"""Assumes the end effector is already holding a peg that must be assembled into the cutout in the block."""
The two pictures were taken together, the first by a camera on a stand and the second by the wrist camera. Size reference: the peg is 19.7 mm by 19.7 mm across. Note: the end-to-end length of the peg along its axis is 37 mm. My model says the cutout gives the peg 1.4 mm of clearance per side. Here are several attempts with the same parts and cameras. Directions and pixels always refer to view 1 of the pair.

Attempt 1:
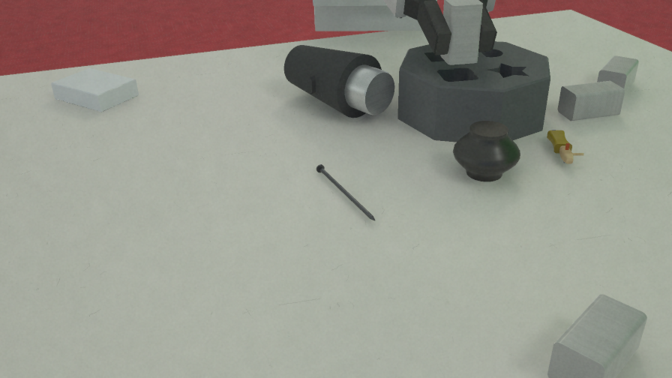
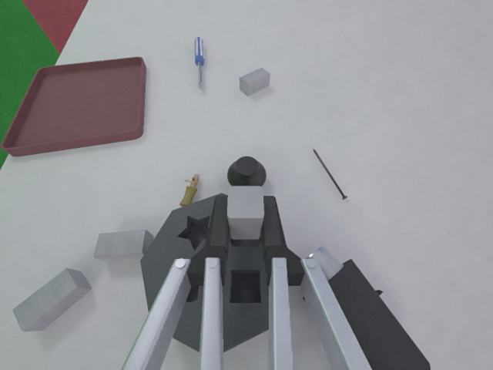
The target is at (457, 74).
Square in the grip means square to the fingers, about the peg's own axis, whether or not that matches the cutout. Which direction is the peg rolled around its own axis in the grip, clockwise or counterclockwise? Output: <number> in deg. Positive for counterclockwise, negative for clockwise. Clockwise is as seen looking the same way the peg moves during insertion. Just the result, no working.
0
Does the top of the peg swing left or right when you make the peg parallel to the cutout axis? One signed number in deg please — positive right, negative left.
0
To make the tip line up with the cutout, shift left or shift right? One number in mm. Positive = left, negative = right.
0
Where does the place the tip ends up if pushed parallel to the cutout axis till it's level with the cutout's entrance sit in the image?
(457, 74)

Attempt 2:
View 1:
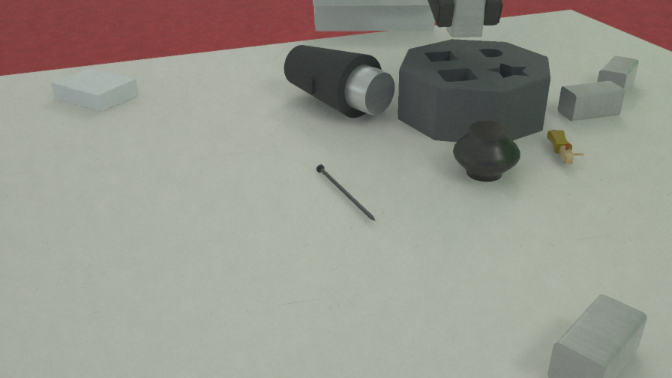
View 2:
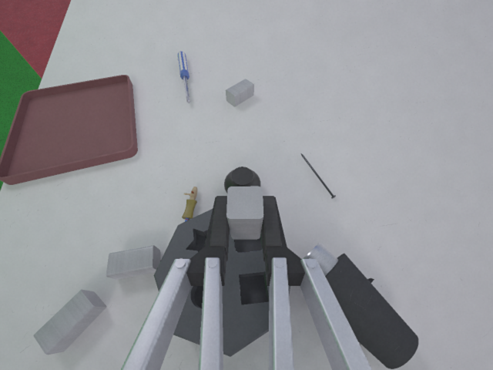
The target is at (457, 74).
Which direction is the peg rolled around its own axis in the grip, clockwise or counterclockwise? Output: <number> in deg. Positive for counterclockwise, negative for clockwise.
0
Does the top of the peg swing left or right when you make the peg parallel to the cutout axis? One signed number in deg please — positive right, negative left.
-1
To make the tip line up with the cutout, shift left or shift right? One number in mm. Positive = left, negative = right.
2
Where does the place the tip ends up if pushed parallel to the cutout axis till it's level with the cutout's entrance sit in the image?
(460, 74)

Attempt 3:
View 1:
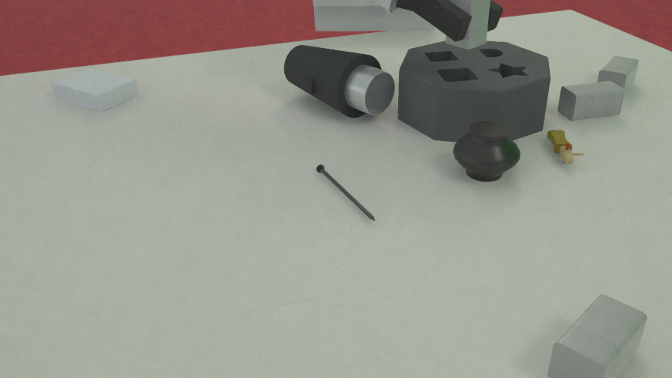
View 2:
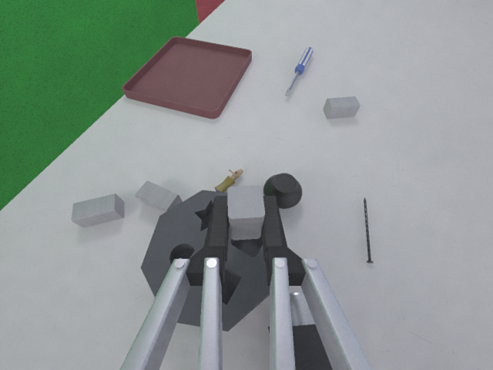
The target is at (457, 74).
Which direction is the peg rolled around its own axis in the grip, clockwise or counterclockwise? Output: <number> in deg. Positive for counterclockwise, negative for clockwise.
4
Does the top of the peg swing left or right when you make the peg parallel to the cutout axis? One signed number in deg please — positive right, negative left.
0
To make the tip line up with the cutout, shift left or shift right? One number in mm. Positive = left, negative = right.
4
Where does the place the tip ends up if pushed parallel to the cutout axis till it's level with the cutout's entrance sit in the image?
(463, 74)

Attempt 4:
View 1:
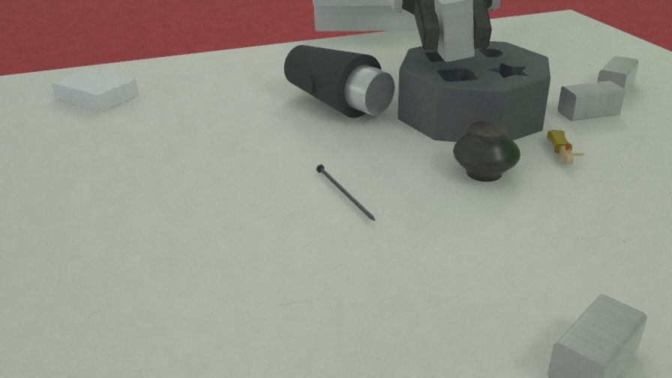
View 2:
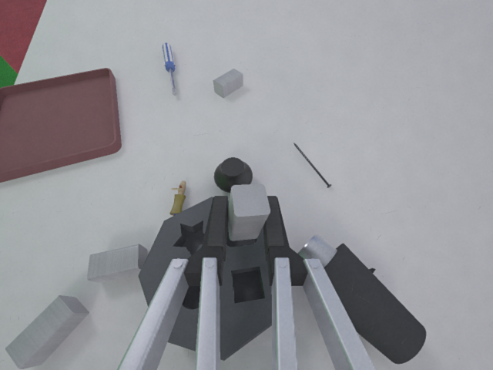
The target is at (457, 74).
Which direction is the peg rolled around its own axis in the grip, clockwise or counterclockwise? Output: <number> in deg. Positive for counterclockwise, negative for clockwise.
8
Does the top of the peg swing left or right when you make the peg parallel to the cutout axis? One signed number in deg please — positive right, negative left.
7
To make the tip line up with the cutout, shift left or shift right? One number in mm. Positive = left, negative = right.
-2
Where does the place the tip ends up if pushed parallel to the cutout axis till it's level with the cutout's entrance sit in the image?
(454, 73)

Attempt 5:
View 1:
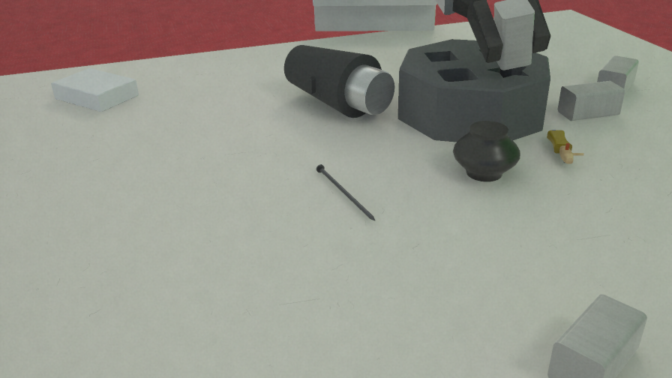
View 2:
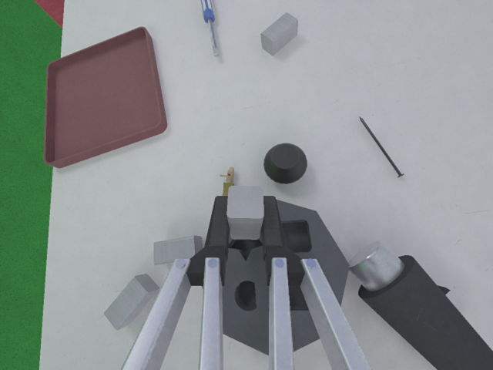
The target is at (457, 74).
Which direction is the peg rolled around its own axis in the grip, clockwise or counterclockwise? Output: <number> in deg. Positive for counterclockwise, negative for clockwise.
-1
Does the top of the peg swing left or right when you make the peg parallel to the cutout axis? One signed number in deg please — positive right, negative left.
4
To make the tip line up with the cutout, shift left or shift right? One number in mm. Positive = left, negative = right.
34
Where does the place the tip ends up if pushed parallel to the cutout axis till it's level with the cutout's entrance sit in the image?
(510, 75)
